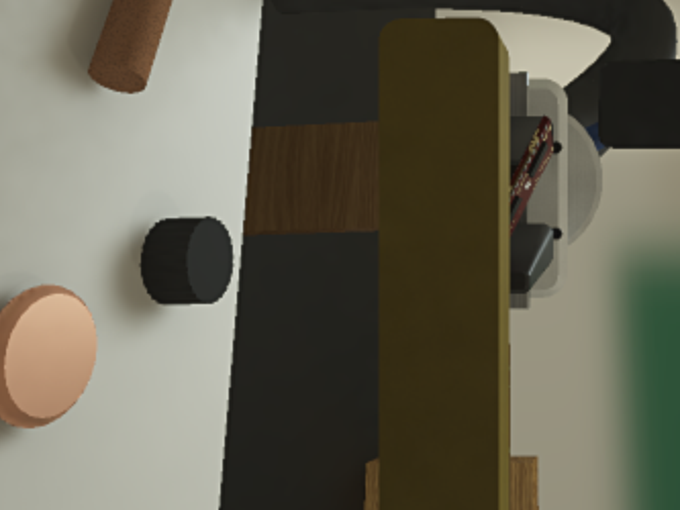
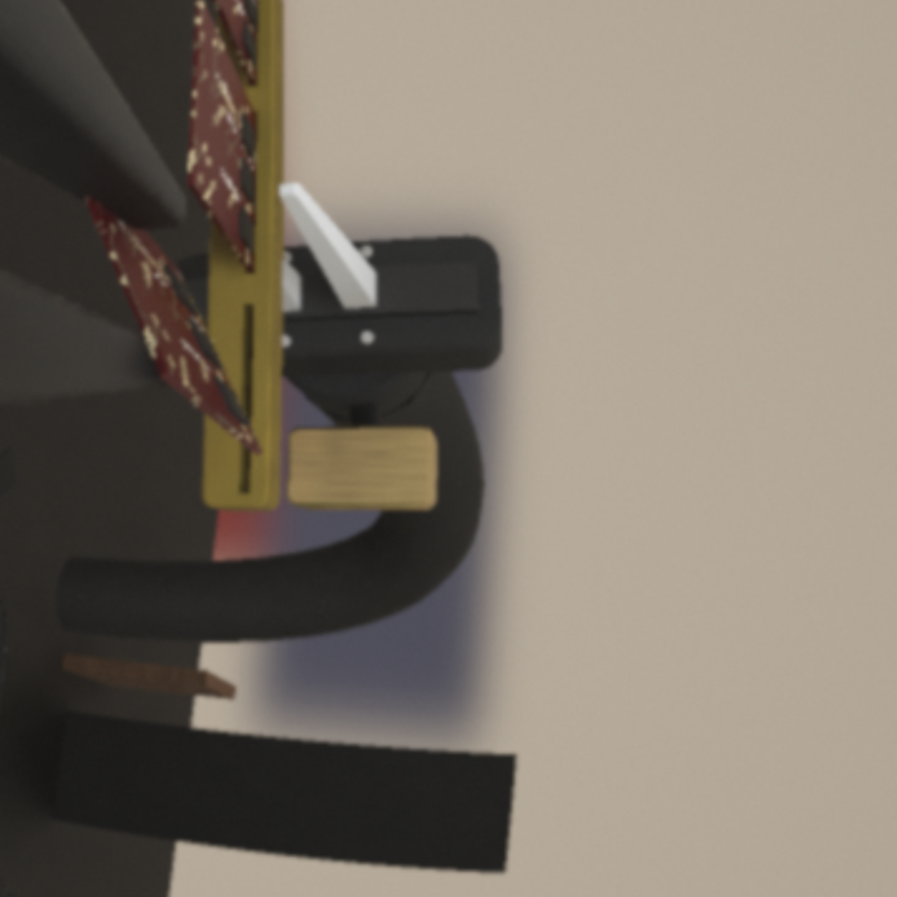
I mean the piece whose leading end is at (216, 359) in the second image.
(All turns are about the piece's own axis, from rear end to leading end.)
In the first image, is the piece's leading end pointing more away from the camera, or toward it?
Toward
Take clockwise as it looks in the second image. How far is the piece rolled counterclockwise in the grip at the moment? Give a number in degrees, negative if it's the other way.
27
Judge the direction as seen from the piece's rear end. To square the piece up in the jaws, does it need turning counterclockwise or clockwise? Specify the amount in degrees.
Clockwise, 27 degrees
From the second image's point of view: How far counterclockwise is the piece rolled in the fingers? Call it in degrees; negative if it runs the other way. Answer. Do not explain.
27
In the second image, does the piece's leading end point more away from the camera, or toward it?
Away
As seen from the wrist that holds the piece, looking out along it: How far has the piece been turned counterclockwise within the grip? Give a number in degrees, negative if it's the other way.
27
